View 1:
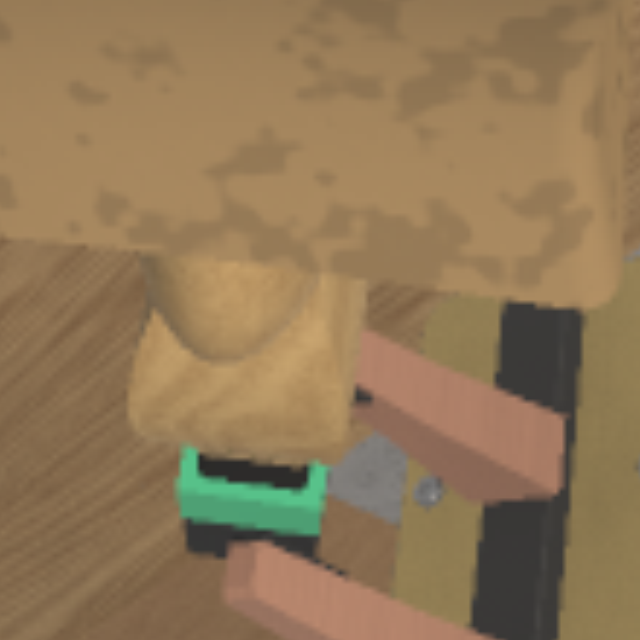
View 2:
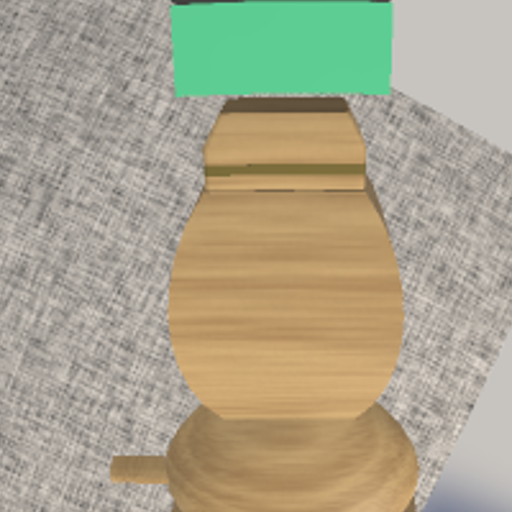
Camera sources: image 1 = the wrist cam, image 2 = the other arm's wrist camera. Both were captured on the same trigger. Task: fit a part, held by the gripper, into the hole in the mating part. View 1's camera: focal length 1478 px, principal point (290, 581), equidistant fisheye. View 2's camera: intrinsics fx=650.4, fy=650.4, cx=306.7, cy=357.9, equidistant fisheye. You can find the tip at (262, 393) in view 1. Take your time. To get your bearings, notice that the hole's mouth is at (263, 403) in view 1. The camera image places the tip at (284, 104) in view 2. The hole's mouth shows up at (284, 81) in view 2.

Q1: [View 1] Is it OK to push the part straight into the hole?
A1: Yes. It's lined up and straight, so guide it straight in.
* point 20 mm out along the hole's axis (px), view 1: (263, 322)
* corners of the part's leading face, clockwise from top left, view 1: (231, 327), (313, 338), (295, 461), (210, 450)
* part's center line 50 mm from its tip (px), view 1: (258, 134)
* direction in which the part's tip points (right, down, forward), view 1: [-0.01, 0.26, 0.97]
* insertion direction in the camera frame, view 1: [-0.01, 0.26, 0.97]
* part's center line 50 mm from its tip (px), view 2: (290, 444)
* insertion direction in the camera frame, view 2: [0.00, -0.83, -0.56]
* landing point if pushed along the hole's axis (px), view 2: (284, 81)
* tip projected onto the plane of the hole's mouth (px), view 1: (262, 402)
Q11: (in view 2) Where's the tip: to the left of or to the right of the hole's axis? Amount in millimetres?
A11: 0.0 mm
